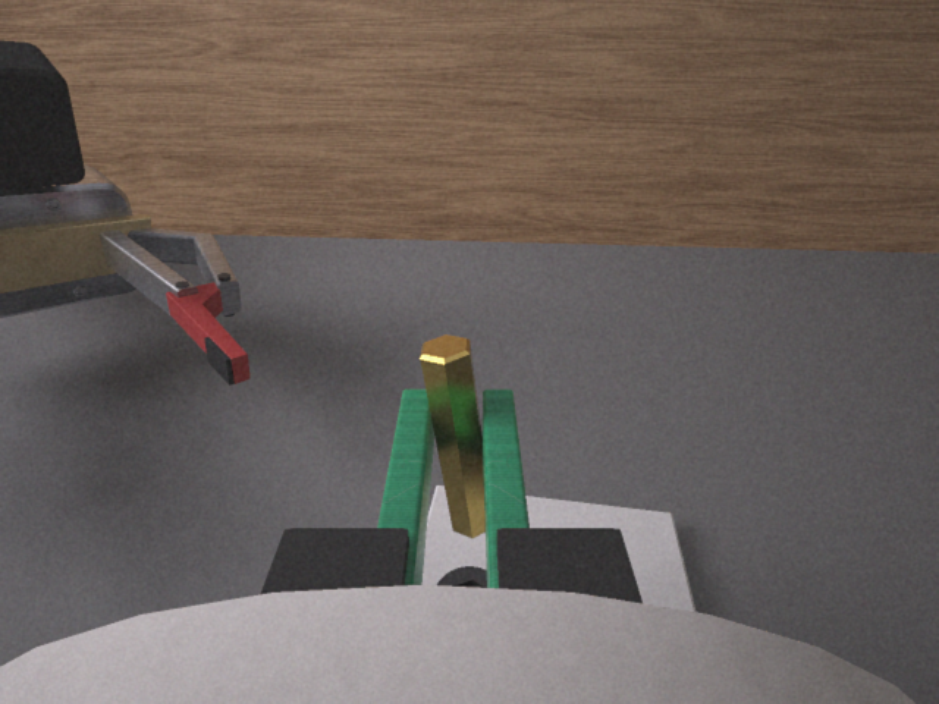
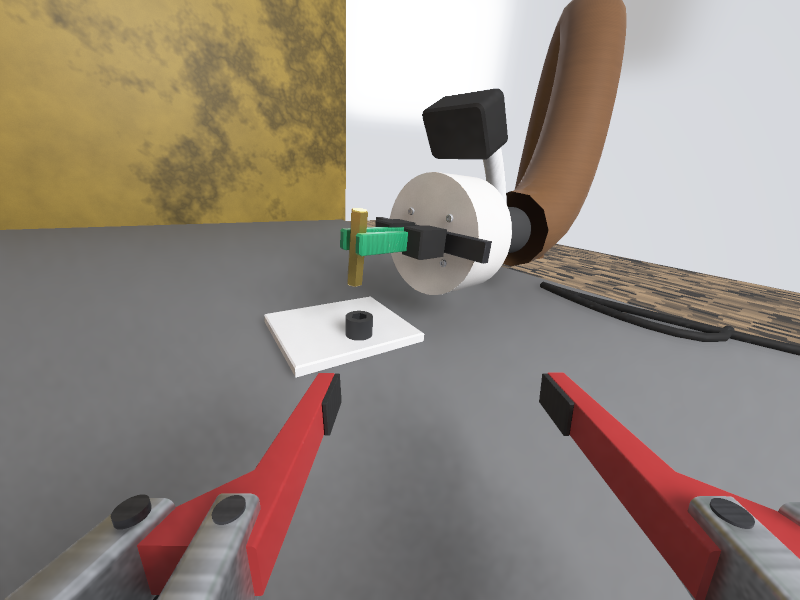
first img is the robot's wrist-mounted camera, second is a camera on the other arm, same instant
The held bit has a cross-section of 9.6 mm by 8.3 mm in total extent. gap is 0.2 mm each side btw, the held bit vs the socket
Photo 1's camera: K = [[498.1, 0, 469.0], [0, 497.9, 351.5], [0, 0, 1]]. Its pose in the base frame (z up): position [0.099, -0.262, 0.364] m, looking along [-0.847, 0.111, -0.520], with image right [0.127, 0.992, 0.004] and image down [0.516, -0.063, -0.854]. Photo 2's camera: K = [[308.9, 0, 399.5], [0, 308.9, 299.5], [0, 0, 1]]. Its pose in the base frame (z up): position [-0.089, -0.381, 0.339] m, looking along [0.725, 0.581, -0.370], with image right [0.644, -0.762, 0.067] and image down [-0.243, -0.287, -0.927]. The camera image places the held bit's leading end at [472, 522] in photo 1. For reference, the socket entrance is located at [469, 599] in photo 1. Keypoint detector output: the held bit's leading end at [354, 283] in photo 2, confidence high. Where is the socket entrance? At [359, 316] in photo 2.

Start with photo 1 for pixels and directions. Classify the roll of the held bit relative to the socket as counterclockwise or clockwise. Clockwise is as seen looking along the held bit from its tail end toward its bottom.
counterclockwise
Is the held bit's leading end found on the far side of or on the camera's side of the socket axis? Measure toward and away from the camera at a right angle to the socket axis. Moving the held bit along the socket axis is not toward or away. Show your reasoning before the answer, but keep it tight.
Photo 1: bottom at [472, 522], socket at [469, 599]
Photo 2: bottom at [354, 283], socket at [359, 316]
Let g be the gap along the axis, d the offset away from photo 1's camera, and s the offset to the right in photo 1
s ≈ 0.6 mm
In photo 1 it looks 14.7 mm out along the axis: 0.53 g + 0.85 d = 14.7
In photo 2 it looks 19.1 mm out along the axis: 0.91 g - 0.25 d + 0.35 s = 19.1
Solving: g = 21.8 mm, d = 3.7 mm
So: far side
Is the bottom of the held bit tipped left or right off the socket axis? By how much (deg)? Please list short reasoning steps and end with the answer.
Bottom at [472, 522]
30 mm back along its center line: [455, 408]
If it were straight, that would be at [474, 409]
The difference has a component of 19.3 px left
At about 5.52 px/mm, that's 19.3 / 5.52 = 3.5 mm
Its tail end leans asin(3.5 / 30) = 7° that way, so its bottom points right
So: right, 7°
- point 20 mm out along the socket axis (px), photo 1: [469, 541]
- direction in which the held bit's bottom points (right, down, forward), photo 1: [0.11, 0.86, 0.50]
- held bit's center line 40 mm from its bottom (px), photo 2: [359, 215]
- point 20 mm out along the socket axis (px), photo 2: [359, 285]
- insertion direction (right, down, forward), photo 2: [-0.07, 0.93, 0.37]
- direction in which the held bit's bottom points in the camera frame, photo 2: [-0.13, 0.88, 0.46]
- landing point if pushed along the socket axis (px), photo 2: [353, 317]
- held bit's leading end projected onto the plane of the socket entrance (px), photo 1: [472, 584]
